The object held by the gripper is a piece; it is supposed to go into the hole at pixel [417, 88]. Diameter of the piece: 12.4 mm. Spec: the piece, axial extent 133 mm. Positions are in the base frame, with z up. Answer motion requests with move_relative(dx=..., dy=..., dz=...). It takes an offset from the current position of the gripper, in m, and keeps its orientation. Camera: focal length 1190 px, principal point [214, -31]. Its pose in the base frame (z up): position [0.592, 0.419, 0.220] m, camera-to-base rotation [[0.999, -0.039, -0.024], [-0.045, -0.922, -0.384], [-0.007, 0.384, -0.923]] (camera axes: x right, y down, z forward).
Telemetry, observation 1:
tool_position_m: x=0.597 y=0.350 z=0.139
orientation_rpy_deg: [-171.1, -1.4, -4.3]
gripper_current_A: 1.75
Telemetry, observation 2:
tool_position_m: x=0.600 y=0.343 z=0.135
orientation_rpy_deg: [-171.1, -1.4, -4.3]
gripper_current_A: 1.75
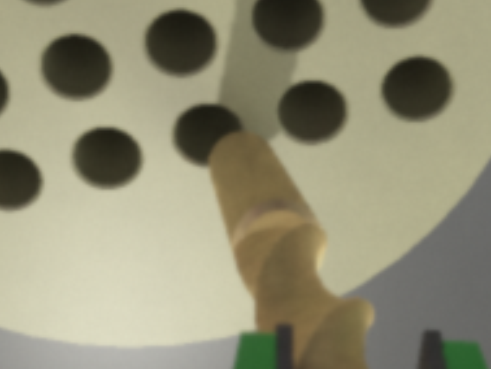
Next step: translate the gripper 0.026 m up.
move_relative(dx=0.000, dy=0.000, dz=0.026)
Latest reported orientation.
[-171.1, -1.4, -4.3]
